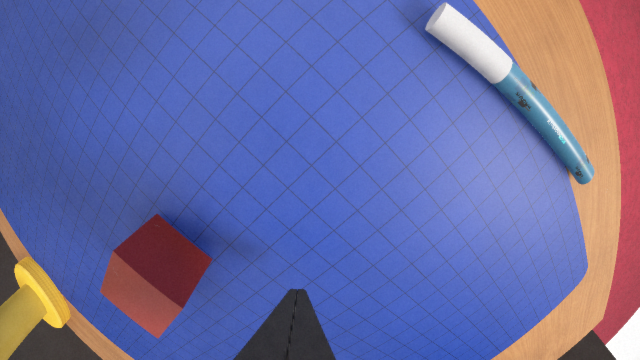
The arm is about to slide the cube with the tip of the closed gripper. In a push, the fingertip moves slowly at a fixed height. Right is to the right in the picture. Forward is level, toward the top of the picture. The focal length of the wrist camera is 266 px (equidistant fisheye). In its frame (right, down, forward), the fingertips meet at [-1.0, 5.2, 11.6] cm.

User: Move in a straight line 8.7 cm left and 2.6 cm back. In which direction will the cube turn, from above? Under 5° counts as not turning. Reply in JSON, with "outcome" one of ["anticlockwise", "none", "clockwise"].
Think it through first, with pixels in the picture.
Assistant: The push goes from [298, 292] to [157, 308].
In the picture, it goes mostly left.
The center of mass is at [154, 276].
The push's line passes below the center of mass.
Pushing left, below the center of mass, turns it clockwise.
Answer: {"outcome": "clockwise"}

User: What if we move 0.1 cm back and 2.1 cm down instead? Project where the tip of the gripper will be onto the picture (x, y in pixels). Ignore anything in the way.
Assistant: [301, 267]

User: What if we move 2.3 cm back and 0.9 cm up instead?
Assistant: [299, 338]

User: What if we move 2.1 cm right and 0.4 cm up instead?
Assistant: [342, 298]
